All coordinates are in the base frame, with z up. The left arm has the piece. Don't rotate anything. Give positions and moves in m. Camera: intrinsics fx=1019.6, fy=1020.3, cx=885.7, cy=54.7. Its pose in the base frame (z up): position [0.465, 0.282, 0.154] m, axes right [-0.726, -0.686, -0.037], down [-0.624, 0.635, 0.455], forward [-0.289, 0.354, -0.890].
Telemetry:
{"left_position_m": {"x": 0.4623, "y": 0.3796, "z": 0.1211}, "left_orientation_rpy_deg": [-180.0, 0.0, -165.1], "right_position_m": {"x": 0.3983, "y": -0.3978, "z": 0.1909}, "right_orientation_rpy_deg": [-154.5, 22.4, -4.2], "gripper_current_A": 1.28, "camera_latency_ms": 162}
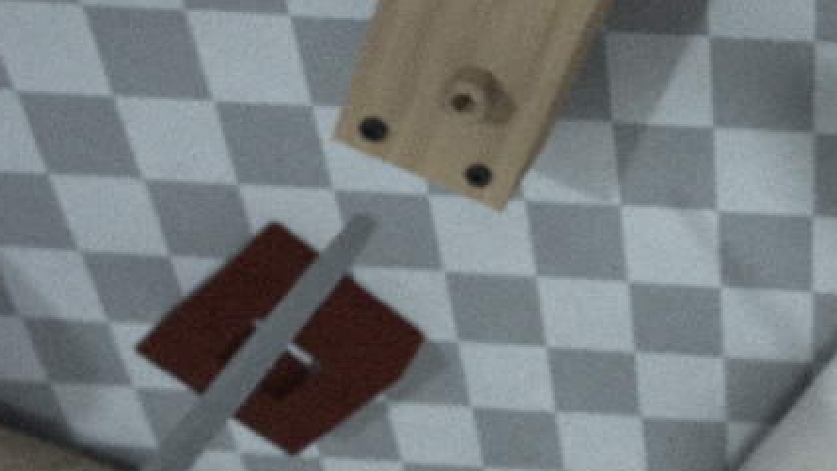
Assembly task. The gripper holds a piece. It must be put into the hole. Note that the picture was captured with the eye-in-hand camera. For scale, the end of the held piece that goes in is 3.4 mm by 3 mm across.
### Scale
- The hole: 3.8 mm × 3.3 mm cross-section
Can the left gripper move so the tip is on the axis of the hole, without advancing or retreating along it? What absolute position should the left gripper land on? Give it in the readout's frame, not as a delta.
{"x": 0.4623, "y": 0.3797, "z": 0.1211}
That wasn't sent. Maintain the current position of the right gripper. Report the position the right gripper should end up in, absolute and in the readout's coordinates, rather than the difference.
{"x": 0.3983, "y": -0.3978, "z": 0.1909}
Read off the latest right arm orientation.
[-154.5, 22.4, -4.2]
